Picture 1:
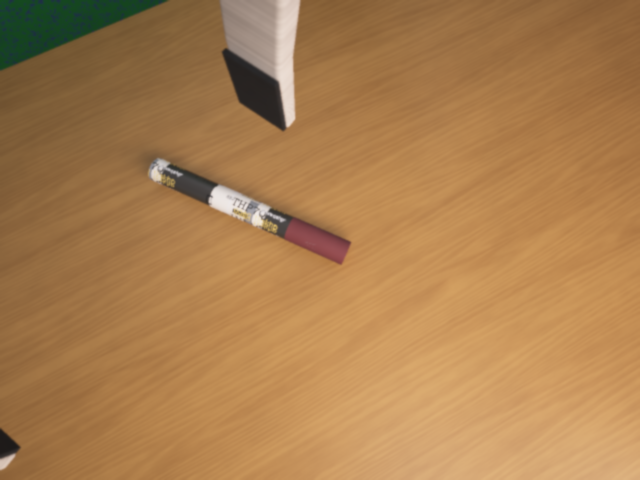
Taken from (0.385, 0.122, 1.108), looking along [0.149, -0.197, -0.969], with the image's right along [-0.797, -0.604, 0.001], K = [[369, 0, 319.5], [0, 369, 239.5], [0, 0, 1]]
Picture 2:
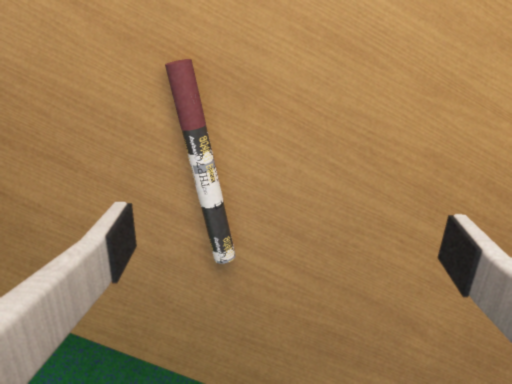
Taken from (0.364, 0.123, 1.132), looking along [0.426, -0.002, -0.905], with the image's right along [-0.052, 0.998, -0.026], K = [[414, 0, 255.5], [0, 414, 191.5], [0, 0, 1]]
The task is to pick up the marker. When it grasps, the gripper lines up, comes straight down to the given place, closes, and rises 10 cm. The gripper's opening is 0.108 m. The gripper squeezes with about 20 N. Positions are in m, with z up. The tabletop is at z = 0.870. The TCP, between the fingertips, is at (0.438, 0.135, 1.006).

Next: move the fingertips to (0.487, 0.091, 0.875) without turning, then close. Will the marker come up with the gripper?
Yes.
